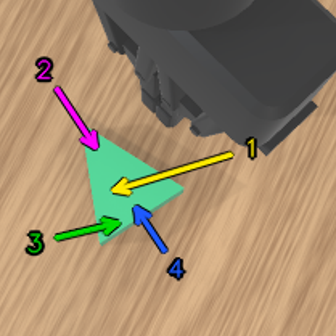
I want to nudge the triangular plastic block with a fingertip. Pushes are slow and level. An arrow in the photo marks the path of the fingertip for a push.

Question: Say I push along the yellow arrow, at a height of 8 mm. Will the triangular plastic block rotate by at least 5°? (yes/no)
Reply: yes
